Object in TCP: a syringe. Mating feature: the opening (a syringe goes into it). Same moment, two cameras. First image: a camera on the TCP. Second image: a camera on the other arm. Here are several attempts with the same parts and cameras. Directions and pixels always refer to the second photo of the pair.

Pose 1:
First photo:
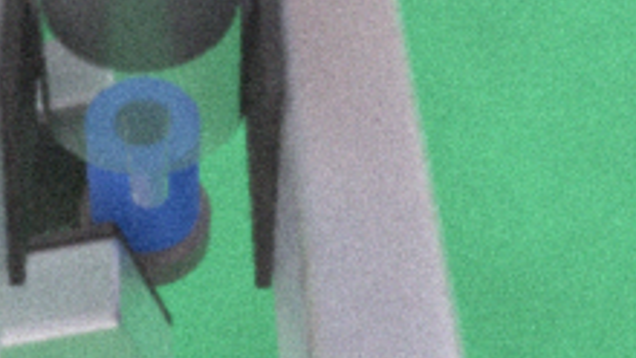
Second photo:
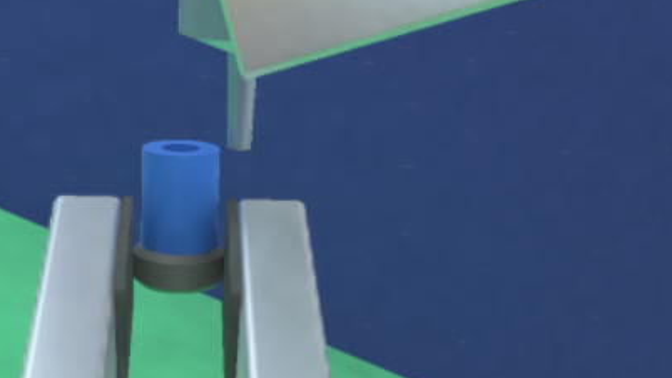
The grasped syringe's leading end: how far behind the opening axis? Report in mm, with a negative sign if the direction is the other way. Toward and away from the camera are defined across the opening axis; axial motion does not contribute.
0.7
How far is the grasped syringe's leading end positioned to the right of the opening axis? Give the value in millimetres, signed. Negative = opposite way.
9.9

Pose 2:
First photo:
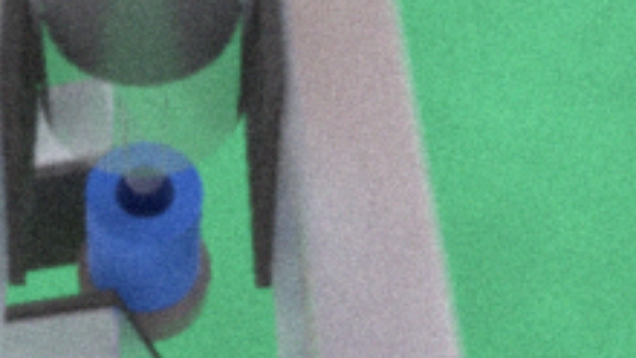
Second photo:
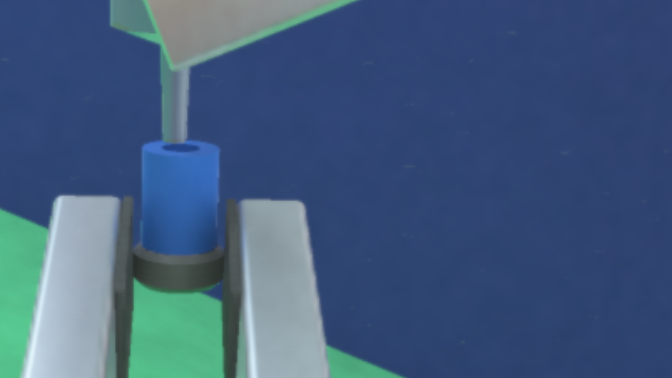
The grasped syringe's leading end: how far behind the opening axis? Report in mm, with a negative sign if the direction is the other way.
0.1
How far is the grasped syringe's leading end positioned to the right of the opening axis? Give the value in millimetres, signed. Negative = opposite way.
-1.2

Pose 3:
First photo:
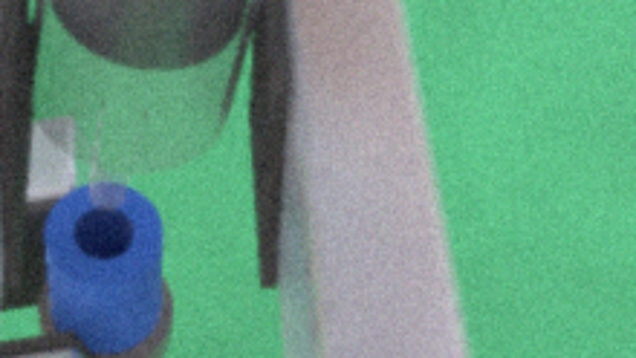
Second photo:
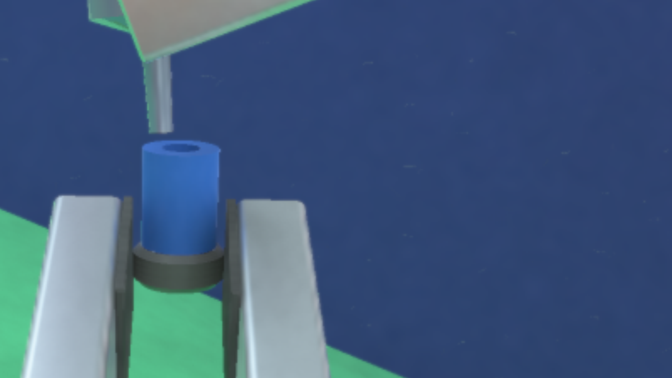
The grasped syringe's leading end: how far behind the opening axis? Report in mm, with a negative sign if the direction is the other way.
0.4
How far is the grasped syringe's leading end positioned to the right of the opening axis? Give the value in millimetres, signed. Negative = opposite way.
-3.4
